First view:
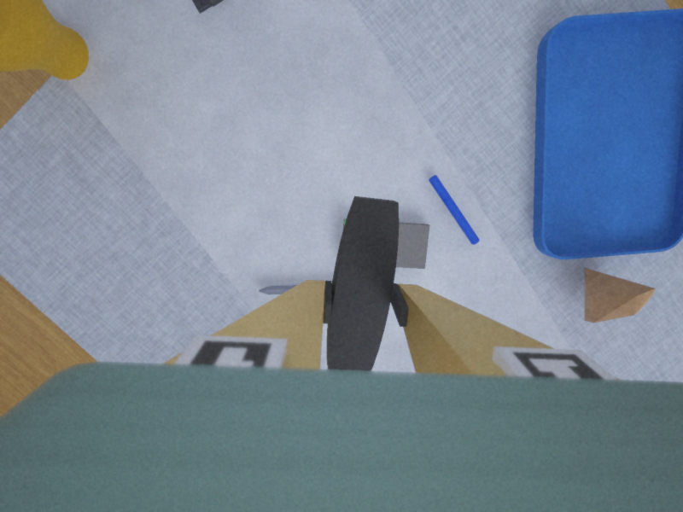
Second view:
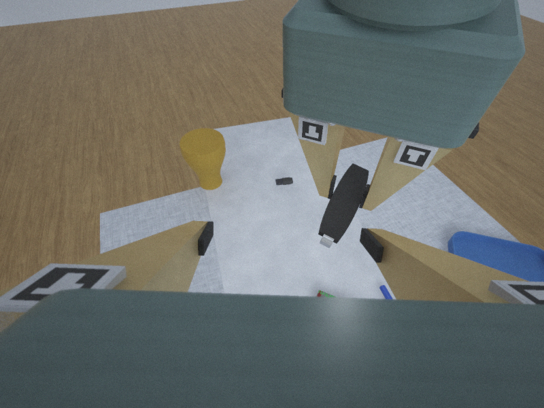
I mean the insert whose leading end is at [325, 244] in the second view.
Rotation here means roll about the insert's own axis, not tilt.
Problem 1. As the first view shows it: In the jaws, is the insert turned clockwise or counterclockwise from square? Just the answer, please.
counterclockwise
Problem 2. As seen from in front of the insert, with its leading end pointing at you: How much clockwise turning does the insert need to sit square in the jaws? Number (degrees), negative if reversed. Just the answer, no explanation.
-10
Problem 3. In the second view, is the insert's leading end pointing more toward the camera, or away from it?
toward
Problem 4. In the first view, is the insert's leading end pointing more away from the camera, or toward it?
away
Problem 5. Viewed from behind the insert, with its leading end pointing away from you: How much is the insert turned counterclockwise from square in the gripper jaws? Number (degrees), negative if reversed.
10
